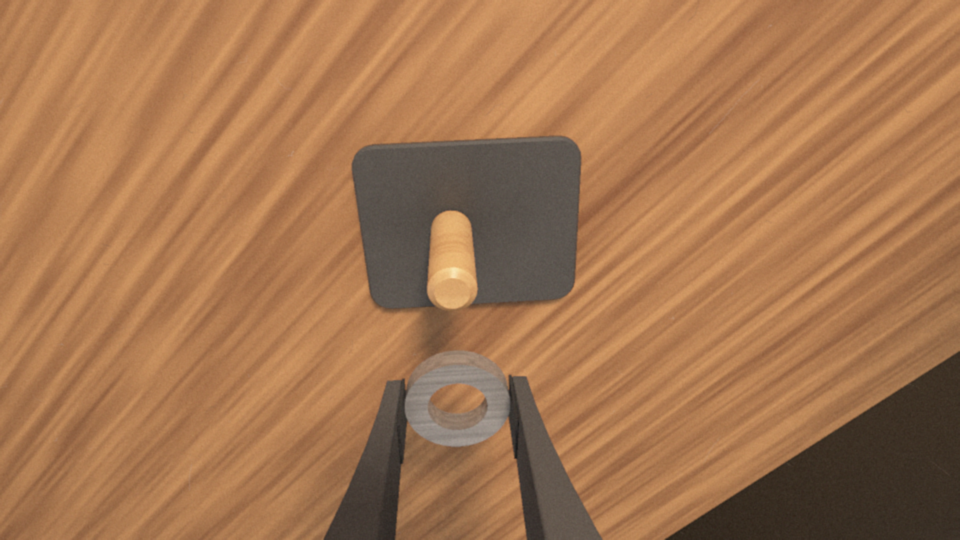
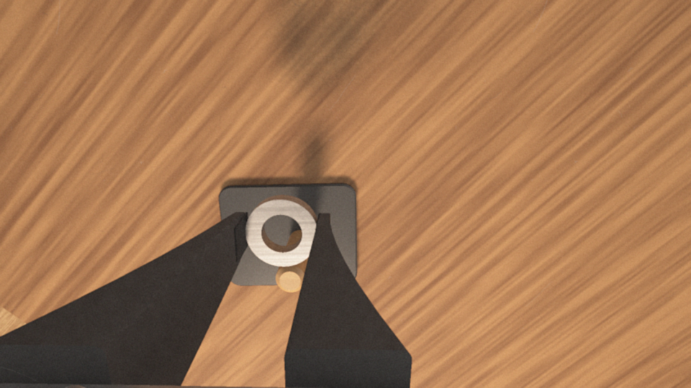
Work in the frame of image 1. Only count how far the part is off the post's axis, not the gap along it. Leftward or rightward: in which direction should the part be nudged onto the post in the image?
Leftward

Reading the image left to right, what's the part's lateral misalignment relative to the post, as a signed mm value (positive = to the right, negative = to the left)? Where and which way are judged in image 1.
+0.8 mm

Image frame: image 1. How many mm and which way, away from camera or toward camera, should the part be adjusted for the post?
27.7 mm toward the camera.

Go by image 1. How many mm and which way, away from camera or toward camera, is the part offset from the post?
27.7 mm away from the camera.
